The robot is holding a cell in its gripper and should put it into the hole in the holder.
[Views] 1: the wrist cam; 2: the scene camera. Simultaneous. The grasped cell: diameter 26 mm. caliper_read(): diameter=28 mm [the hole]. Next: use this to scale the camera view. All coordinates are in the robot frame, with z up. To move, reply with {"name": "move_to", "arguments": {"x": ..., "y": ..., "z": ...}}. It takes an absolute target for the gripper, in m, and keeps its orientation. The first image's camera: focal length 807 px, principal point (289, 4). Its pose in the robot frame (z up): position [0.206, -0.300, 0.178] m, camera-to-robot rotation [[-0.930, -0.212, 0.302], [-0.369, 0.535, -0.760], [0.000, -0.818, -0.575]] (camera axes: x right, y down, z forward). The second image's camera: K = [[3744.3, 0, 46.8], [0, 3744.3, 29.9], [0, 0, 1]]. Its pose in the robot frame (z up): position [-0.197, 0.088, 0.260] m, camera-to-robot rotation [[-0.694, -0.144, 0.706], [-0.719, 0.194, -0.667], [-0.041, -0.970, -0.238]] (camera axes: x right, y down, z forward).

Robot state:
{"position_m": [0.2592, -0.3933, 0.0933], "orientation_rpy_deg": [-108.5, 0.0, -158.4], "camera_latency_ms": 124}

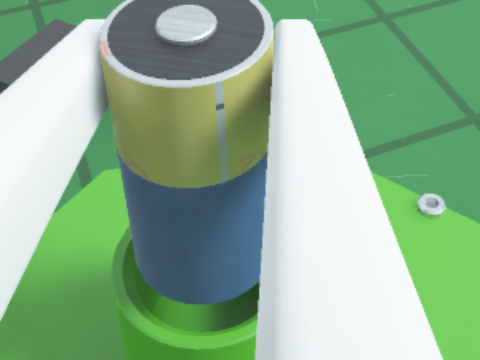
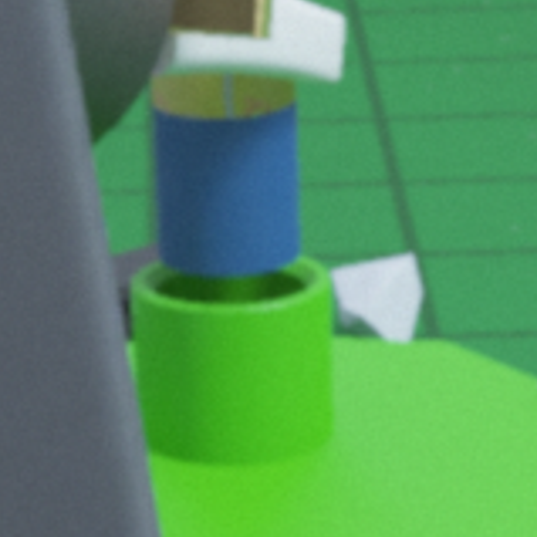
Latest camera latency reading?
124 ms
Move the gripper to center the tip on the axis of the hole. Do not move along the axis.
{"name": "move_to", "arguments": {"x": 0.2591, "y": -0.3934, "z": 0.0933}}
